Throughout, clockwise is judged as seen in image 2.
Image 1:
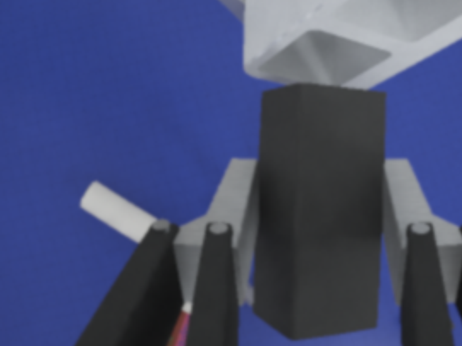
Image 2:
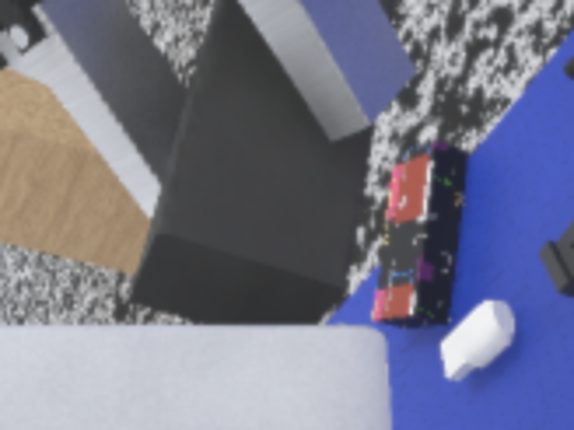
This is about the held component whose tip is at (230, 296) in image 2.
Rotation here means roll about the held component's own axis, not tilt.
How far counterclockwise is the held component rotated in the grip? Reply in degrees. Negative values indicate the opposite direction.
29
